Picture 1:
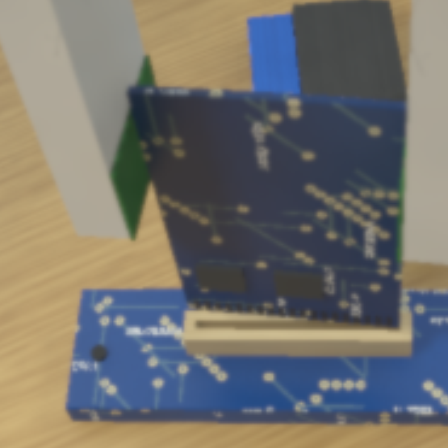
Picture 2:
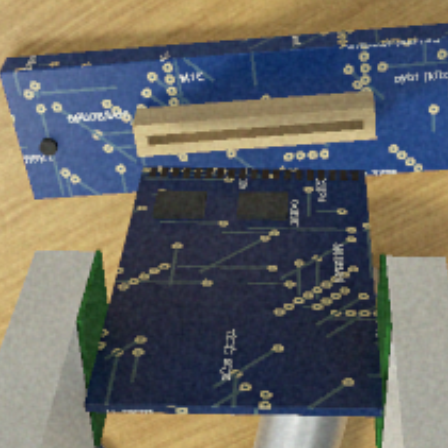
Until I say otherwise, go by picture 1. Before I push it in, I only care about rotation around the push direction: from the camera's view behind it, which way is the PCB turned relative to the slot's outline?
Clockwise

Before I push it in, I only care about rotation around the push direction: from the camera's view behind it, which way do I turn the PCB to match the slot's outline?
Counterclockwise

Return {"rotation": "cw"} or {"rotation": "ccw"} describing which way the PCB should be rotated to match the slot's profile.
{"rotation": "ccw"}

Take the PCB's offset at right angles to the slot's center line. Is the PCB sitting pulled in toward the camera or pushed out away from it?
Pulled in toward the camera, 3 mm.

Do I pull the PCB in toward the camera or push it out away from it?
Push it out away from the camera, 3 mm.

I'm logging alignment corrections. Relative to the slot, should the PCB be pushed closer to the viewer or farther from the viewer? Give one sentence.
It should be pushed farther from the viewer.
